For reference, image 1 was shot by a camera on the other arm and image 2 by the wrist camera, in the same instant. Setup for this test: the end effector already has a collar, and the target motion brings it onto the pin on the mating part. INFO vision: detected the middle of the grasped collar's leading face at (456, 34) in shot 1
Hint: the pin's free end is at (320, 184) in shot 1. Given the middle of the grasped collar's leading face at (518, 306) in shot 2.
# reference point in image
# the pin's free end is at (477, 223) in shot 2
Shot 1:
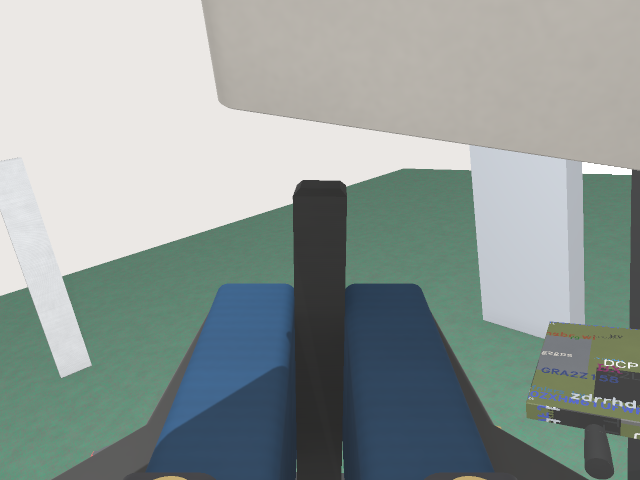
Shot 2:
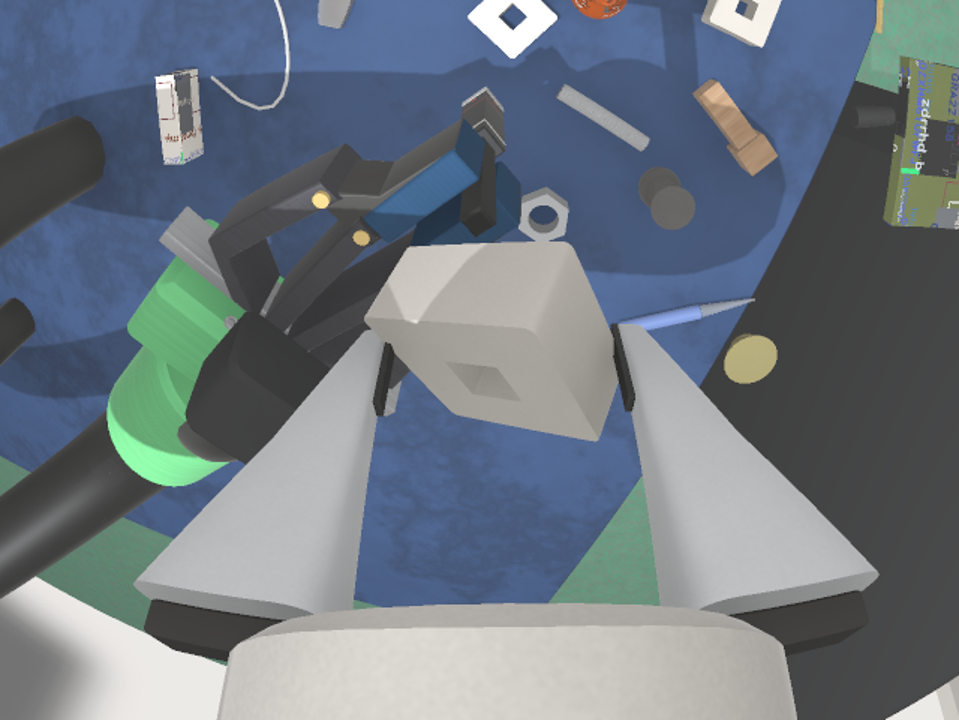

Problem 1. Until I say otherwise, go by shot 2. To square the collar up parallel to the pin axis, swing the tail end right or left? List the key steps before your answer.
Leading end at (518, 306)
10 mm back along its center line: (501, 344)
If it were straight, that would be at (520, 337)
The difference has a component of 19.1 px left
At about 4.93 px/mm, that's 19.1 / 4.93 = 3.9 mm
Its tail end leans asin(3.9 / 10) = 23° that way, so its leading end points right
=> Right
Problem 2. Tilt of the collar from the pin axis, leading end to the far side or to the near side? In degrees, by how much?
18 degrees to the near side
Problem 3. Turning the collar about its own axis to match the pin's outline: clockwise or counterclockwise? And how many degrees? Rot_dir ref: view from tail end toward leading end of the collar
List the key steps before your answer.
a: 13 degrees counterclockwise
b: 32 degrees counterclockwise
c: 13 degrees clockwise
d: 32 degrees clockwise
Across its leading end, its midline runs from (447, 303) to (602, 311)
Matched to the pin, that would run from (458, 314) to (594, 296)
So it's rolled about 13° clockwise
=> a
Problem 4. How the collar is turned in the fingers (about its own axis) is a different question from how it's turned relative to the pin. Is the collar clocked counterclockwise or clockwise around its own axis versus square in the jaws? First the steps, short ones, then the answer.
Across its leading end, its midline runs from (447, 303) to (602, 311)
Square in the fingers, that would run from (436, 280) to (605, 336)
So it's rolled about 26° counterclockwise
=> Counterclockwise
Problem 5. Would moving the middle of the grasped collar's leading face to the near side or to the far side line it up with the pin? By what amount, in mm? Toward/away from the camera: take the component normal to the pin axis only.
11.4 mm to the near side
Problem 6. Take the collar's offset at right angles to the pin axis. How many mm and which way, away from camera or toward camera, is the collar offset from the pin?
11.4 mm away from the camera.
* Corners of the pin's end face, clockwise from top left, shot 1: (302, 180), (340, 180), (340, 188), (299, 188)
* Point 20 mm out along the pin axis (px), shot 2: (475, 273)
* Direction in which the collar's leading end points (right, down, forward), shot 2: [0.39, -0.82, 0.41]
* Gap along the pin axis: 16.1 mm
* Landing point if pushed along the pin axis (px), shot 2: (515, 264)
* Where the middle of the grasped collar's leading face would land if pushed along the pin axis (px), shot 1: (444, 184)
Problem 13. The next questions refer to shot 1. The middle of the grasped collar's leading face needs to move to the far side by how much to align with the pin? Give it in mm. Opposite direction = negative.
-1.8
